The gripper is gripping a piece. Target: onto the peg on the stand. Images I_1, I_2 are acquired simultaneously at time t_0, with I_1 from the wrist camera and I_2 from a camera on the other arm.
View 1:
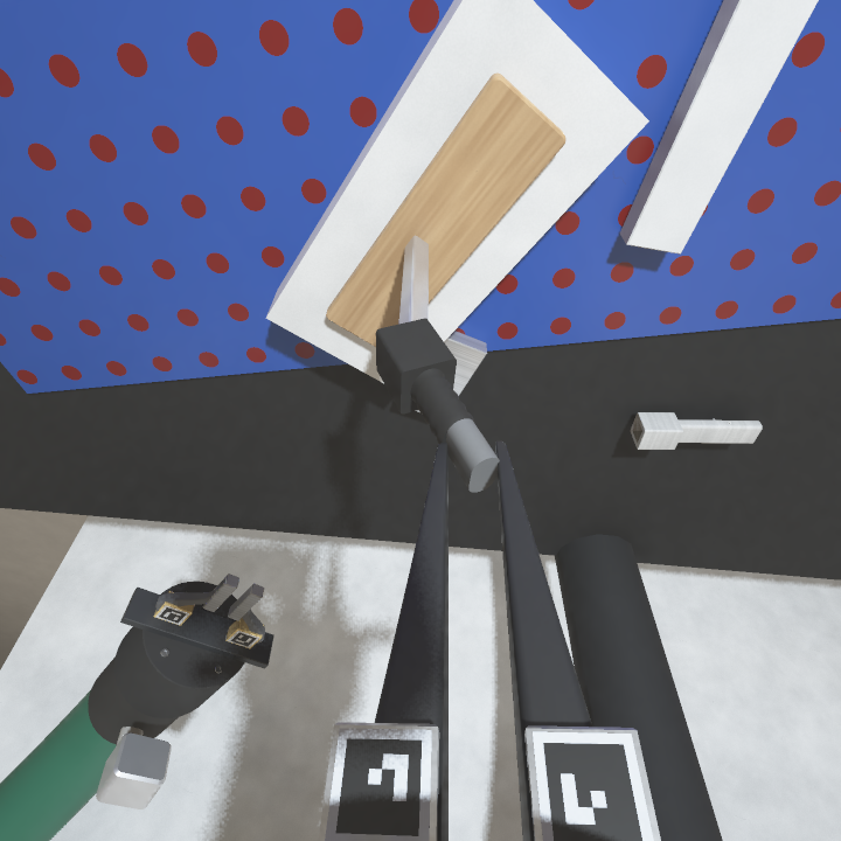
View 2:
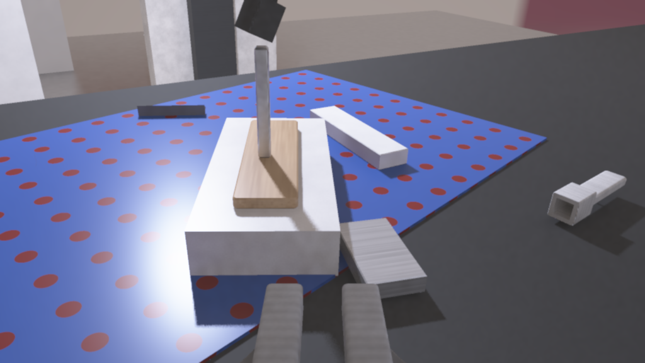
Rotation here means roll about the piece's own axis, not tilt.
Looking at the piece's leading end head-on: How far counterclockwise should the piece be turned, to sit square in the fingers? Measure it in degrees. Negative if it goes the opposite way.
-9
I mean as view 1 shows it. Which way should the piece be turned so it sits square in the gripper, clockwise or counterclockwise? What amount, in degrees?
counterclockwise, 9°
